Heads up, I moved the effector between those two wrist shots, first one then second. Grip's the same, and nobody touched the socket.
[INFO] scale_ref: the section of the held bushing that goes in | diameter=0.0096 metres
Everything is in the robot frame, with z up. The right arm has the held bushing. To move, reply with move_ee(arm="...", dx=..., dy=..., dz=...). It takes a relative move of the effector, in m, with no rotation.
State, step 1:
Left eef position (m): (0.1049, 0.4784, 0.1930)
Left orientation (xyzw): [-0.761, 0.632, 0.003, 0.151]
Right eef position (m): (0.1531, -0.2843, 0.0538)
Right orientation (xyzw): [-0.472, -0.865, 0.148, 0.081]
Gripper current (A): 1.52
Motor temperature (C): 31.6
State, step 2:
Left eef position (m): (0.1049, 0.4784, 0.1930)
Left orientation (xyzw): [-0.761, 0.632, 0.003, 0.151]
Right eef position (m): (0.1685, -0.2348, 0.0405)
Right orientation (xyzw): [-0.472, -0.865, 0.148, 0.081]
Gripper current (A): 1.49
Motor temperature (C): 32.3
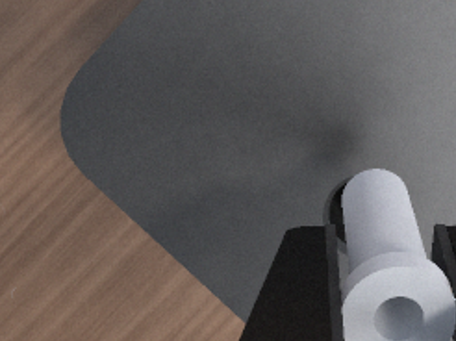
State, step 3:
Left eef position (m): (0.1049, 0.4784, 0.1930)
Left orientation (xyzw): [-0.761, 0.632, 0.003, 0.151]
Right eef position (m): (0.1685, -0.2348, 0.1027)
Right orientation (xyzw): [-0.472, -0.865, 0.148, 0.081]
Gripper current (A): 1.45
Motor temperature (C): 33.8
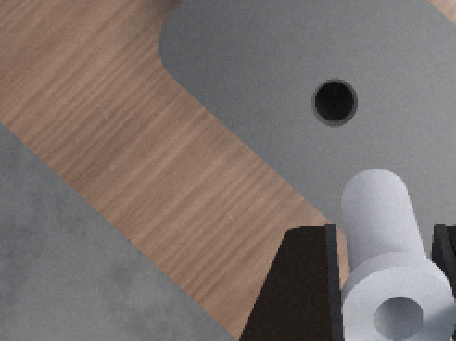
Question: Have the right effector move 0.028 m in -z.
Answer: move_ee(arm="right", dx=0.0000, dy=0.0000, dz=-0.0280)

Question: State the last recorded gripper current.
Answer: 1.45 A
